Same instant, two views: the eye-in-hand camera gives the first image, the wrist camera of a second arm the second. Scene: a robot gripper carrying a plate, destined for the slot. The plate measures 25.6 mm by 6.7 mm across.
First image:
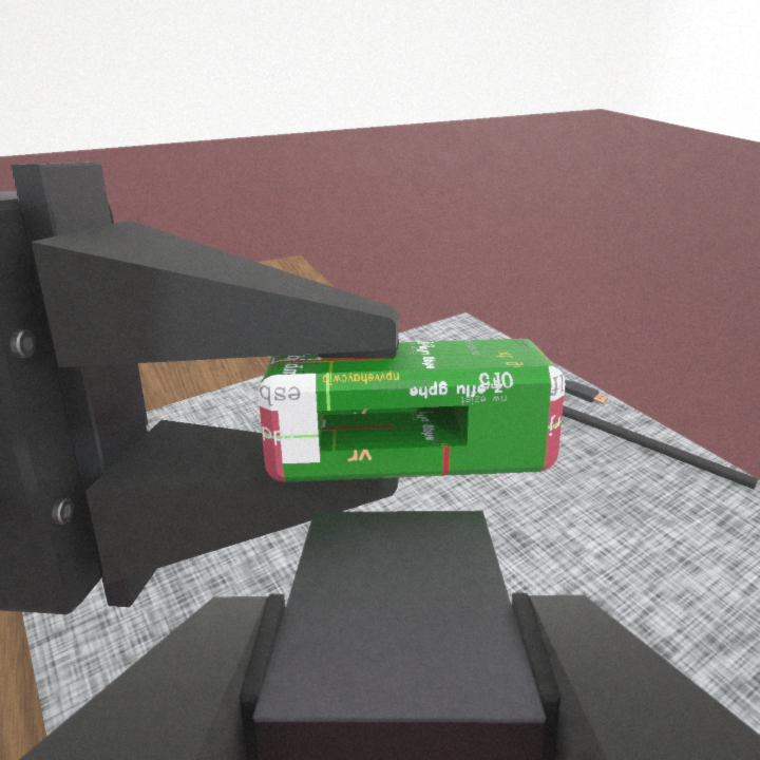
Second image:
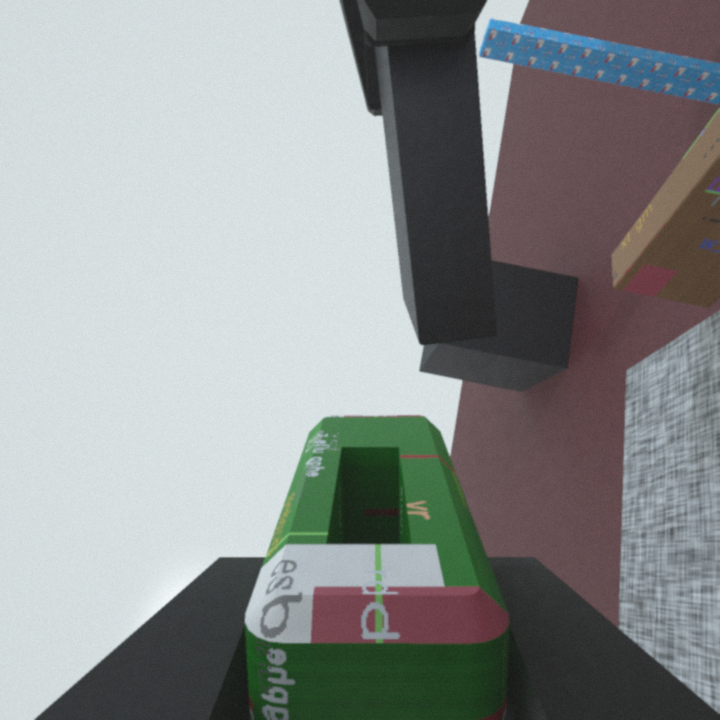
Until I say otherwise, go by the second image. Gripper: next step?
Tilt the plate's tail end 6° right and 4° farther from the camera, pivoting on its leading end. Shift the plate 7.9 mm left. Then slide it straight in.
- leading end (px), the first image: (398, 530)
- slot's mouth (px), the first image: (393, 428)
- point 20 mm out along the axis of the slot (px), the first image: (402, 486)
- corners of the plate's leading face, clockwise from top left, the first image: (314, 511), (482, 509), (481, 549), (316, 550)
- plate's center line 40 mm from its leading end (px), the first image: (398, 746)
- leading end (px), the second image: (440, 314)
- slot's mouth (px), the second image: (369, 486)
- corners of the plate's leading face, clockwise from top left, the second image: (403, 300), (454, 293), (497, 336), (419, 346)
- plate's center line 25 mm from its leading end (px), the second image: (416, 62)
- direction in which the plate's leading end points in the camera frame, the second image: [0.13, 0.96, 0.25]
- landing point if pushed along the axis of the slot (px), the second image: (438, 488)
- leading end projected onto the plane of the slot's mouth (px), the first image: (390, 467)

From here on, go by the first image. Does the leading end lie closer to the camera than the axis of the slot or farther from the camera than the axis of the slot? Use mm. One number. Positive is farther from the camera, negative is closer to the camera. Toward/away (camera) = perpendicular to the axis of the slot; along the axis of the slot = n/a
7.7

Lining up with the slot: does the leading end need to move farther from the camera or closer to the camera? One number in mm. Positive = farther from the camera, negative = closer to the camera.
-7.7

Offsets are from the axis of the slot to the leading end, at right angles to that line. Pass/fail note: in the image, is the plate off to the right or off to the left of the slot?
Off to the left
